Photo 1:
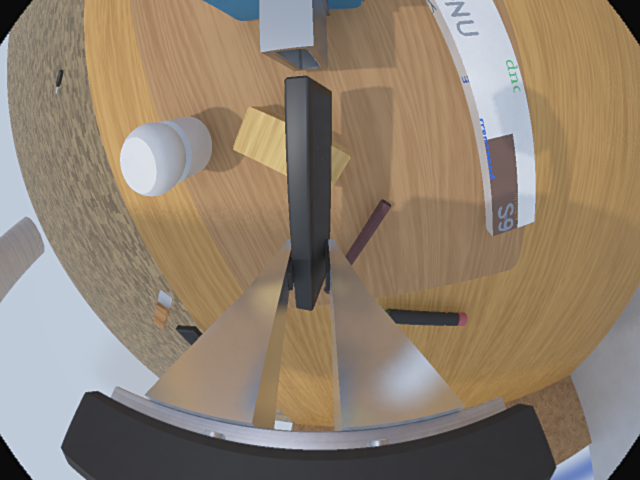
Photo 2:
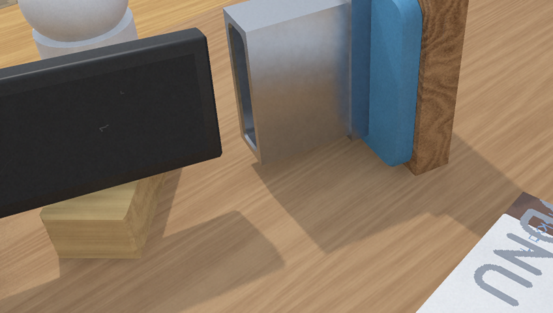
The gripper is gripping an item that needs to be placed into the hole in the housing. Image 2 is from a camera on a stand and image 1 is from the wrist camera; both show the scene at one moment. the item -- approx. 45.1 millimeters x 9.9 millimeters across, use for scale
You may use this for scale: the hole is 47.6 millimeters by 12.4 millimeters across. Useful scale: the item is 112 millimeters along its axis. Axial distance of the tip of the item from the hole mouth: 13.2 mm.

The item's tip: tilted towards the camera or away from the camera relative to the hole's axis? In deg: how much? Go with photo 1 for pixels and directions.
Away, 3°

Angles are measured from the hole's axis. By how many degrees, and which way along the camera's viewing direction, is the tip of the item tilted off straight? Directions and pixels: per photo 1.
3° away from the camera

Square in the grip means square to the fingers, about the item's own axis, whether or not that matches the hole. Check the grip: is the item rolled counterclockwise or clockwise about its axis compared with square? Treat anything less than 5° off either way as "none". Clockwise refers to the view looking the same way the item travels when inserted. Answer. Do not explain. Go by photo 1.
Counterclockwise

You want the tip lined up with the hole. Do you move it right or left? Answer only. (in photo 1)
Left

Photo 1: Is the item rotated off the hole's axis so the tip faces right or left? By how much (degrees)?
Right, 2°

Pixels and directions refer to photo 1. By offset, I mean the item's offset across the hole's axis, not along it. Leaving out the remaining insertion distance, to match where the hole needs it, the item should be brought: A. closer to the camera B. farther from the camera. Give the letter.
B

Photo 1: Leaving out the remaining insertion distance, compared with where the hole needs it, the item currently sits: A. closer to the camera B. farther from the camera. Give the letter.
A

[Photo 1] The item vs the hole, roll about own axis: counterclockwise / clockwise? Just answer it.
Counterclockwise

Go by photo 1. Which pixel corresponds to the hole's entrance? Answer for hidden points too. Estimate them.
(301, 61)

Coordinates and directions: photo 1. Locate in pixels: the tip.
(312, 84)

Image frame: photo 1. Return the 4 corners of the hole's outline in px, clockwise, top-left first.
(273, 52), (304, 48), (320, 68), (299, 69)

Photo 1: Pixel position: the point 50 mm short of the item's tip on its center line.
(313, 187)

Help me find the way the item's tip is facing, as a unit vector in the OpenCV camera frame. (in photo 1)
[0.00, -0.88, -0.48]

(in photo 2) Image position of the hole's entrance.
(243, 90)

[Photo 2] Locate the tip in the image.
(211, 94)

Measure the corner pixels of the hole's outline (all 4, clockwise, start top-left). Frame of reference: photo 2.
(228, 22), (242, 38), (256, 151), (243, 134)

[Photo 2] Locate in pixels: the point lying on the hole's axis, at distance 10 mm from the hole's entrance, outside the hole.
(216, 98)

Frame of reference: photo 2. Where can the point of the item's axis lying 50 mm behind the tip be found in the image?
(59, 131)

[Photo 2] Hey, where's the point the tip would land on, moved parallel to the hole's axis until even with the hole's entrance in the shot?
(247, 82)

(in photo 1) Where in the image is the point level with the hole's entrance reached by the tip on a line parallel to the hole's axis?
(311, 57)
